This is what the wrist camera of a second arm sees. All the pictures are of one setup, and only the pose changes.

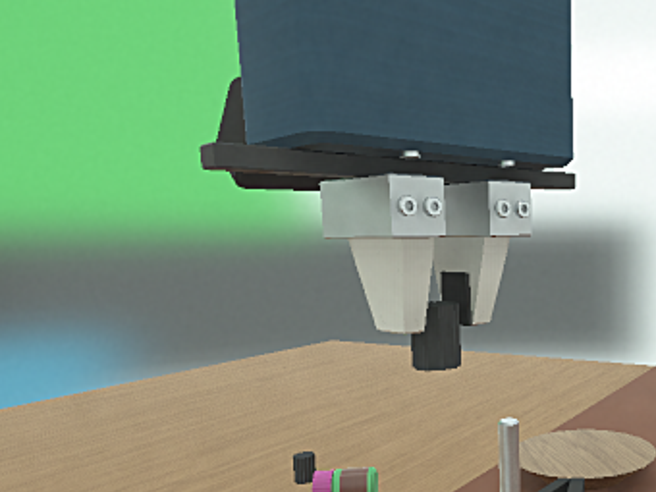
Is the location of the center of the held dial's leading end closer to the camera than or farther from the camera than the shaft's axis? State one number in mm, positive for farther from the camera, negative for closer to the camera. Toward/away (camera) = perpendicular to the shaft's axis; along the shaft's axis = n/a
14.3
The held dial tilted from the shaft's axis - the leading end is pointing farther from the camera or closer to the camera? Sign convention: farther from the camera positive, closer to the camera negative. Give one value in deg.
0
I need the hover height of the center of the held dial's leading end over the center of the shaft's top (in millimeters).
15.1 mm

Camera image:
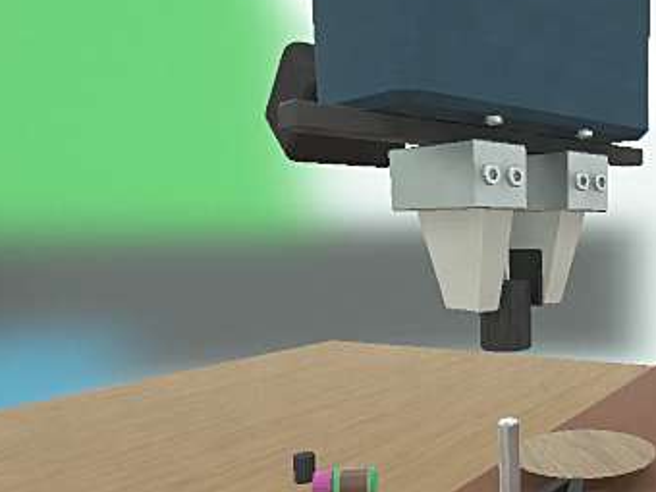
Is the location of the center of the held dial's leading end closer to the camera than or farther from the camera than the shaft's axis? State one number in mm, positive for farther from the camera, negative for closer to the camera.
0.0
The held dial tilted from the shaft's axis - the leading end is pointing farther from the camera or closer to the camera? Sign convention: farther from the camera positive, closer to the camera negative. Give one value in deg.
0
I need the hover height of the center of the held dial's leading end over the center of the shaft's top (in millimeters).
22.8 mm

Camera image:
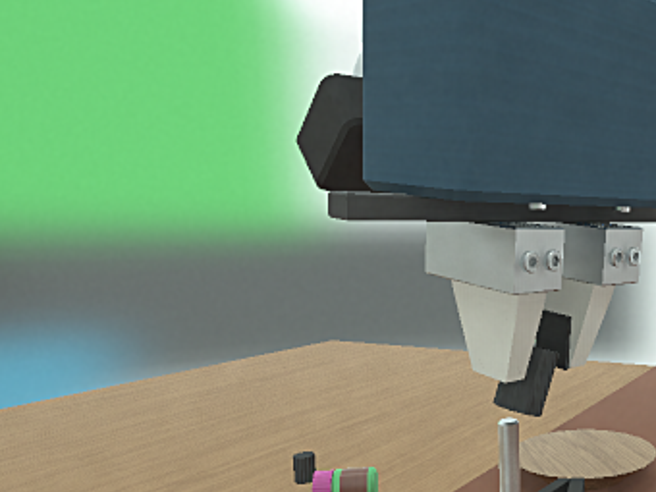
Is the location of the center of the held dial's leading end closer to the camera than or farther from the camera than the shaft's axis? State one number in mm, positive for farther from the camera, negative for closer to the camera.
-2.7
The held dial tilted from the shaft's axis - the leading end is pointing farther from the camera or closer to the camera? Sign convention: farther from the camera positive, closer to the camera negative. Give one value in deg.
-9
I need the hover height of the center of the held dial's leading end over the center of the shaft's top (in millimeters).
4.0 mm

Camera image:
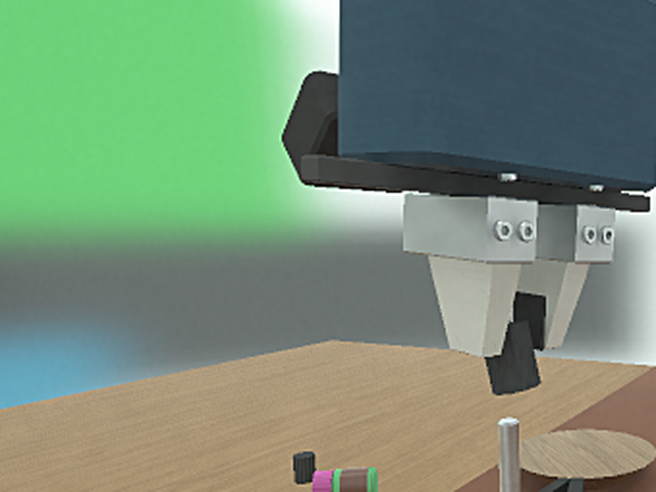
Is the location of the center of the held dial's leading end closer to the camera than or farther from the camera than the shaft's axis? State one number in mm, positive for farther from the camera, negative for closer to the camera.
2.4
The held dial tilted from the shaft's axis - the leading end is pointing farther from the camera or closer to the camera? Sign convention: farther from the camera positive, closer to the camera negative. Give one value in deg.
-4
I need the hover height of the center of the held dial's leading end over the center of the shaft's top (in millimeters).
9.4 mm
